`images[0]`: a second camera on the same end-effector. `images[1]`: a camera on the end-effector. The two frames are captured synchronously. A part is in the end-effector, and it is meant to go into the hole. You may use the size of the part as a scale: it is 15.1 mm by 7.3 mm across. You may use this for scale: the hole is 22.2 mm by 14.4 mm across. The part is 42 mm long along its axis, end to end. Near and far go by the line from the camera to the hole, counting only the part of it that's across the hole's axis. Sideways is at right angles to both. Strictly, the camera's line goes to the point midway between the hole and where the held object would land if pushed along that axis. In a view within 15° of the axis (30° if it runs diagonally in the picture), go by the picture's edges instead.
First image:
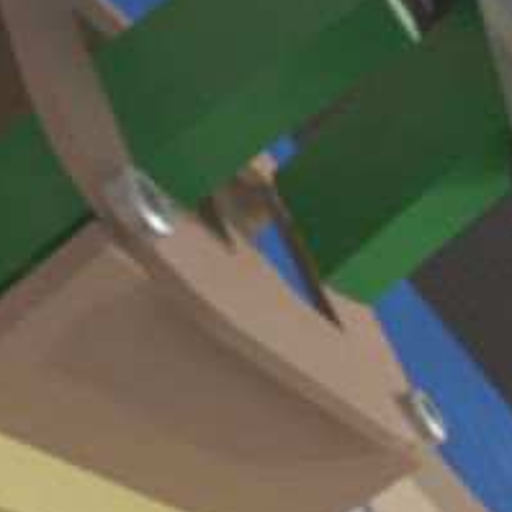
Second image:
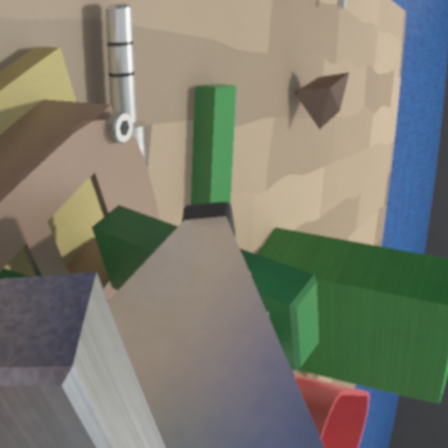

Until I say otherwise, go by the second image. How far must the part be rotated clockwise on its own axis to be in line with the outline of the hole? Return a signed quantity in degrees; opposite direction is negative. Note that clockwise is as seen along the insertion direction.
-2
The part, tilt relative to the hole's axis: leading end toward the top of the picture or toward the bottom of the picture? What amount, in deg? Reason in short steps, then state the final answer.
Leading end at (112, 246)
30 mm back along its center line: (244, 300)
If it were straight, that would be at (258, 280)
The difference has a component of 22.8 px toward the bottom of the picture
At about 6.09 px/mm, that's 22.8 / 6.09 = 3.7 mm
Its rear end leans asin(3.7 / 30) = 7° that way, so its leading end points toward the top of the picture
Final answer: 7° up
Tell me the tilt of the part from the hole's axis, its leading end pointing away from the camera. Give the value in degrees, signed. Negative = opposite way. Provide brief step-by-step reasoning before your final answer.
If it were straight, the part would be seen about 55° from end-on
It's seen about 50° from end-on
Its rear end leans 55 - 50 = 5° nearer to the camera, so its leading end points further from the camera
Final answer: 5
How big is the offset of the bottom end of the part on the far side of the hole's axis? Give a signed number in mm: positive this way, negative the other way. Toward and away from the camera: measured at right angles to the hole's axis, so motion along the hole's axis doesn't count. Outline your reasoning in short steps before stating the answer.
The second image: leading end at (112, 246), hole at (89, 243)
The first image: leading end at (313, 243), hole at (269, 223)
Let g be the gap along the axis, d the offset away from the second image's camera, and s the offset downward in the second image
s ≈ -0.5 mm
In the second image it looks 4.3 mm out along the axis: 0.8 g + 0.6 d = 4.3
In the first image it looks 4.2 mm across the axis (down is positive): 1.0 d + 0.01 s = 4.2
Solving: g = 2.2 mm, d = 4.2 mm
Final answer: 4.2
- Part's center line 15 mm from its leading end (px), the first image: (428, 142)
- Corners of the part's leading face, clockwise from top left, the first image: (272, 186), (308, 207), (357, 303), (319, 284)
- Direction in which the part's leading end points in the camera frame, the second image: [-0.82, -0.26, 0.50]
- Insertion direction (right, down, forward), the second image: [-0.90, -0.16, 0.40]
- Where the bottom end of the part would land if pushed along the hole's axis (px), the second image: (103, 244)
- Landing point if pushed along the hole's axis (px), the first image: (295, 257)
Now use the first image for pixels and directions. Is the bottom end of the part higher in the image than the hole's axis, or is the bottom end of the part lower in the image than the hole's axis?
Lower
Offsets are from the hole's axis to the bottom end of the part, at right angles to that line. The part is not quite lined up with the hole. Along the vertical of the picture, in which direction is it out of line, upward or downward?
Downward
